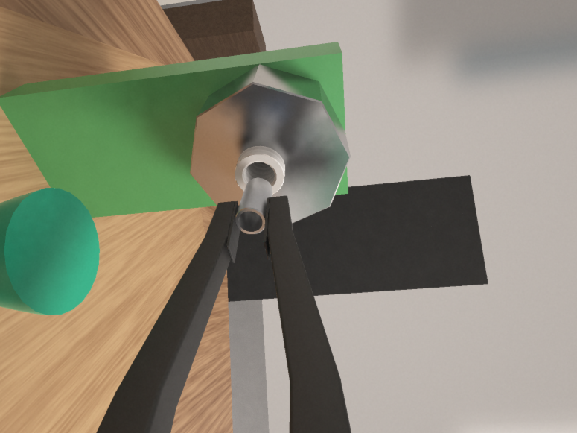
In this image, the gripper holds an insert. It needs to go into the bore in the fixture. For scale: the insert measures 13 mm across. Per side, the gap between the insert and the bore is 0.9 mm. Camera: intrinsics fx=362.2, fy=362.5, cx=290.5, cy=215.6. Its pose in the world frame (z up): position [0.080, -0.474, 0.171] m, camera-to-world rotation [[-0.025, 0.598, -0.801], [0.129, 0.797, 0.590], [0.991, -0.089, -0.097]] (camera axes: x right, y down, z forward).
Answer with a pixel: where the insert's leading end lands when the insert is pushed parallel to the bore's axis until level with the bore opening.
x=260, y=182
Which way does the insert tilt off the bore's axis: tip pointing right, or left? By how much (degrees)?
Right, 3 degrees
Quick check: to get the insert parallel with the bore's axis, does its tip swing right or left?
Left
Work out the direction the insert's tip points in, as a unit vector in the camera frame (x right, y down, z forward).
[0.05, -0.53, 0.85]
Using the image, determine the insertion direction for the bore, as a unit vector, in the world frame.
[-1.00, 0.00, 0.00]
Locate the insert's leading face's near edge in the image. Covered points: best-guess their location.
x=261, y=178
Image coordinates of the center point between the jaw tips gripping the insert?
x=254, y=208
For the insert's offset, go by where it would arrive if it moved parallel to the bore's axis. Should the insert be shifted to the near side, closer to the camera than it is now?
Yes
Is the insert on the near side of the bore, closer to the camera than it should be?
No
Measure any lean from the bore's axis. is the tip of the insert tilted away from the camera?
yes
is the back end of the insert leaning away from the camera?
no
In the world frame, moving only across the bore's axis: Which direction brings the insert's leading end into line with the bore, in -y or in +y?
-y
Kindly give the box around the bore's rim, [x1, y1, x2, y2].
[244, 163, 274, 189]
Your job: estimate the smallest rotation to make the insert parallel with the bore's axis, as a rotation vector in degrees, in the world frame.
[0, -1, 5]
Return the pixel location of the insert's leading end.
x=259, y=190
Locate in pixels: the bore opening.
x=259, y=176
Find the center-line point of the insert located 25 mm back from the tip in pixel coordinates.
x=251, y=218
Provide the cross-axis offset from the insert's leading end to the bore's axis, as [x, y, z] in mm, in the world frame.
[0.0, -3.3, 0.1]
